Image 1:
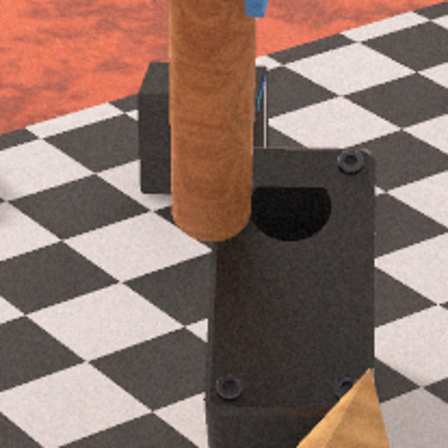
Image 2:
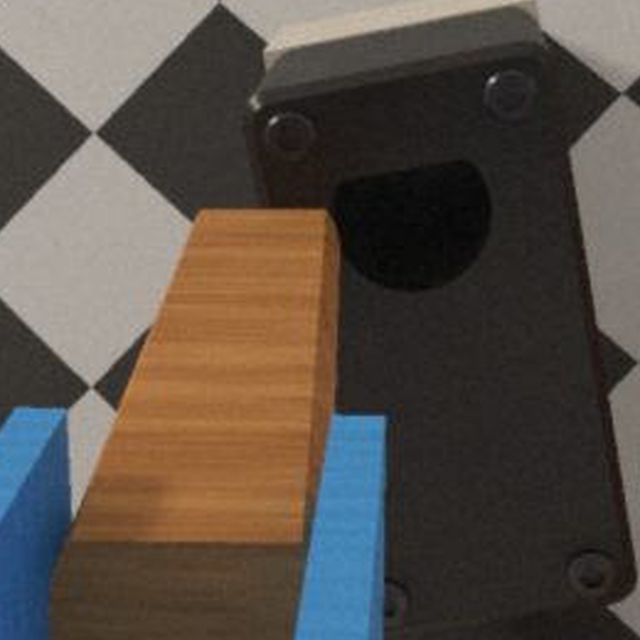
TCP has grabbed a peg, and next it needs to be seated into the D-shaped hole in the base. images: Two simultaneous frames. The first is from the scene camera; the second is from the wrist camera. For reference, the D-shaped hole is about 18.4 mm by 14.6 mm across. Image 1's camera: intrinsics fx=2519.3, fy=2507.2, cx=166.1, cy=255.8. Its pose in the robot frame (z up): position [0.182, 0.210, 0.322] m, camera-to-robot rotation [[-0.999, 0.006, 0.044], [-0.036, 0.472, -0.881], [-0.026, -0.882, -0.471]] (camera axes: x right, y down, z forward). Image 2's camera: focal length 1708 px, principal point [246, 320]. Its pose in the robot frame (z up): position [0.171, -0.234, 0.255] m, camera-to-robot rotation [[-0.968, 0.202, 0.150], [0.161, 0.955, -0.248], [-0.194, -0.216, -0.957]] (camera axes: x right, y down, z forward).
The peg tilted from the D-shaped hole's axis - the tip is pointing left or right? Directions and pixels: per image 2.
left
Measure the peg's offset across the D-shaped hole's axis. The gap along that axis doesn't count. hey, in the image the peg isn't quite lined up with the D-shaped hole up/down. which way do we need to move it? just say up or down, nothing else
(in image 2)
up
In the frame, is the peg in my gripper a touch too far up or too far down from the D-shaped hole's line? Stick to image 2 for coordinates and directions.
down
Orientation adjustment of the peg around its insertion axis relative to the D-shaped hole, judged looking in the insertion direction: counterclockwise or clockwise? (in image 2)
counterclockwise
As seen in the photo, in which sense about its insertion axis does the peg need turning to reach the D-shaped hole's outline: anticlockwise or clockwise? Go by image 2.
anticlockwise
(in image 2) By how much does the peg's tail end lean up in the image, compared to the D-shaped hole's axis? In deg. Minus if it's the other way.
0
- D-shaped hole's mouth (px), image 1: [290, 206]
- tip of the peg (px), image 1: [211, 208]
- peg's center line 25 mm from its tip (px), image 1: [211, 144]
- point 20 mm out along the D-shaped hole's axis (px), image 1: [288, 155]
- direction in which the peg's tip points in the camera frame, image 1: [0.01, 0.53, 0.84]
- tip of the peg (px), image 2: [263, 251]
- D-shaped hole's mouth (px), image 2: [411, 215]
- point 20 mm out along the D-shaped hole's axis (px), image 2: [408, 258]
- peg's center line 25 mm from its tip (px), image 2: [251, 310]
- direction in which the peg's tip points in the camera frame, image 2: [0.06, -0.28, 0.96]
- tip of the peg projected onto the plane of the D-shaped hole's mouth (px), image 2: [264, 250]
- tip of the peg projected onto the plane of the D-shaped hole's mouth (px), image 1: [211, 210]
